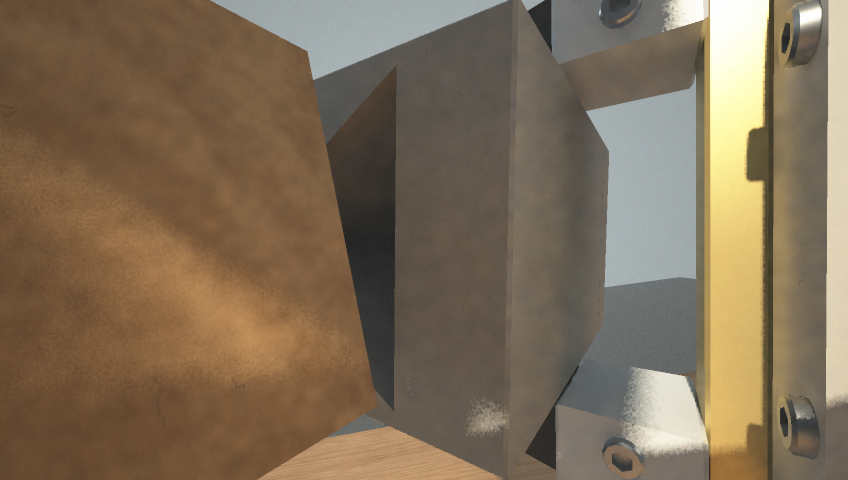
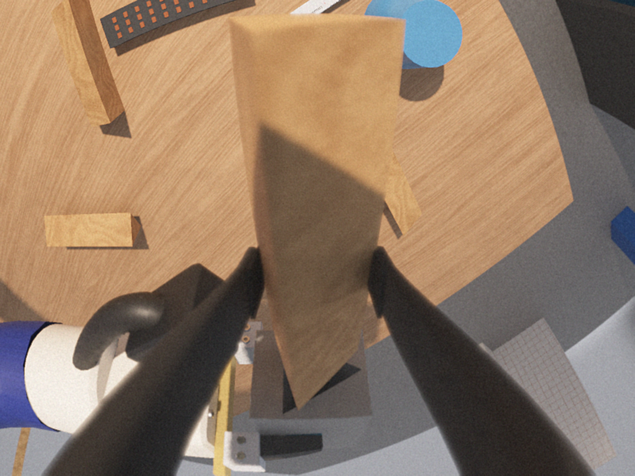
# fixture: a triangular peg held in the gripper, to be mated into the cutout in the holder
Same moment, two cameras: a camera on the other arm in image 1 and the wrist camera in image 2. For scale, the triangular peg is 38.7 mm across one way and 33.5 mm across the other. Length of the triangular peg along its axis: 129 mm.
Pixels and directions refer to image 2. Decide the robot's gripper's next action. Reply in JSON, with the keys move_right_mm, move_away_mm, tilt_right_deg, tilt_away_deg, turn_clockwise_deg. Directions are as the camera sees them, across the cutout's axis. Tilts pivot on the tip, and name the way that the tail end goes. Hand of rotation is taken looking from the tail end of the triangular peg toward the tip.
{"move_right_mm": -0.3, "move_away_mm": -0.4, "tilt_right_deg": 0, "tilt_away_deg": 0, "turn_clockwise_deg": 16}
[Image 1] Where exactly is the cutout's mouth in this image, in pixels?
(329,239)
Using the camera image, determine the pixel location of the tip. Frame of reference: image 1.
(282,243)
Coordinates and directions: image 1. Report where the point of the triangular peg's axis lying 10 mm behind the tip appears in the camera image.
(188,245)
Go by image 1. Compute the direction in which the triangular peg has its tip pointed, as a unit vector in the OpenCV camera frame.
[0.57, -0.03, 0.82]
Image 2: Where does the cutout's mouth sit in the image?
(309,371)
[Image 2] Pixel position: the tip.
(310,364)
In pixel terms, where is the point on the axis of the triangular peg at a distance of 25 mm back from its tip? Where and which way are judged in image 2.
(308,336)
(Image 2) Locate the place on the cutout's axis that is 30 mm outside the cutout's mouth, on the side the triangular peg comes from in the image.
(308,339)
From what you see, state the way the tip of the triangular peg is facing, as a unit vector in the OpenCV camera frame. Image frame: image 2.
[0.00, 0.74, 0.68]
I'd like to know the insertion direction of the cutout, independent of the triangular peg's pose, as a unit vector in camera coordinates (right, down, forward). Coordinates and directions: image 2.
[0.00, 0.74, 0.68]
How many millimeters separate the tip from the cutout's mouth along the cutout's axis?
7.0 mm
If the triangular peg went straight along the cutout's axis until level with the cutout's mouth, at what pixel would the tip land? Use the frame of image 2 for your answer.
(310,370)
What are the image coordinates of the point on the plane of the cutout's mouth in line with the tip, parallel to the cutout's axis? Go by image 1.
(328,242)
